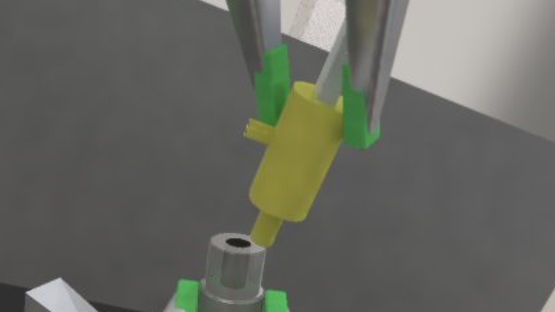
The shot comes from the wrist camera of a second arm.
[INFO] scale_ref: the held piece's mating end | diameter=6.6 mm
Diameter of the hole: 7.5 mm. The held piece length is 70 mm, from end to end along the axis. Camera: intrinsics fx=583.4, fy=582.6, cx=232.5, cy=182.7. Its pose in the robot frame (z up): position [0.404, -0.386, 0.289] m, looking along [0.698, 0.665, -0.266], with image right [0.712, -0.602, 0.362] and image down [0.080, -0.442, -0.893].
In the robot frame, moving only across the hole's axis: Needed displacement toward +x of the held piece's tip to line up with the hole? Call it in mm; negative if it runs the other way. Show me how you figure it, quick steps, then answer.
Move to the right ≈ -6.2 mm, along [0.69, -0.69, 0.24]
Move away from the viewer ≈ 5.1 mm, along [0.71, 0.71, -0.01]
x: -6.2 × 0.69 + 5.1 × 0.71 = -0.7 mm
Answer: -0.7

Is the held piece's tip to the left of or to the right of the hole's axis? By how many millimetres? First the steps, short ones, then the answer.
Tip at [260, 240], hole at [238, 242]
Gap along the axis ≈ 3.6 mm
Pushed straight in, it lands at [258, 252]
Its miss has a component of 21.7 px to the right
Scale that way ≈ 3.52 px/mm
Offset = 21.7 / 3.52 = 6.2 mm
Answer: 6.2 mm right

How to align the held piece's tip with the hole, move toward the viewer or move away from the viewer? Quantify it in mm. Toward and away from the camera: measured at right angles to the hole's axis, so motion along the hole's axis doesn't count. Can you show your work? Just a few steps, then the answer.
Tip at [260, 240], hole at [238, 242]
Gap along the axis ≈ 3.6 mm
Pushed straight in, it lands at [258, 252]
Its miss has a component of 6.4 px toward the viewer
Scale that way ≈ 1.26 px/mm
Offset = 6.4 / 1.26 = 5.1 mm
Answer: 5.1 mm away

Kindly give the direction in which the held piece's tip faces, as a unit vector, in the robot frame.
[0.12, 0.11, -0.99]

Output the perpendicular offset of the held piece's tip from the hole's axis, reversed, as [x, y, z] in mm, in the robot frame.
[-0.6, 7.8, -1.5]

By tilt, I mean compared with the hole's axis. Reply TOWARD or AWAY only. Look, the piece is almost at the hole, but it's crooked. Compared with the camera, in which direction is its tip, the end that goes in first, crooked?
AWAY

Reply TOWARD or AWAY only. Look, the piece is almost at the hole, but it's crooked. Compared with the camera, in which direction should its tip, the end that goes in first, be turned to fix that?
TOWARD

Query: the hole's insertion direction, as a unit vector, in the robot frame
[0.17, -0.18, -0.97]

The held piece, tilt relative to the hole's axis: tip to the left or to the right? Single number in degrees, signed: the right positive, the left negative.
-13

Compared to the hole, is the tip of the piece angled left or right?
Left.
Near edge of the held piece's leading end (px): [259, 246]
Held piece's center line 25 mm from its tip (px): [294, 163]
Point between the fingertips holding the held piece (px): [316, 130]
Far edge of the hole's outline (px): [239, 238]
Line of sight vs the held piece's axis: 61 deg
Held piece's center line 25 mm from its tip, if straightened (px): [273, 153]
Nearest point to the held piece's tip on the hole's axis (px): [239, 231]
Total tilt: 17 deg
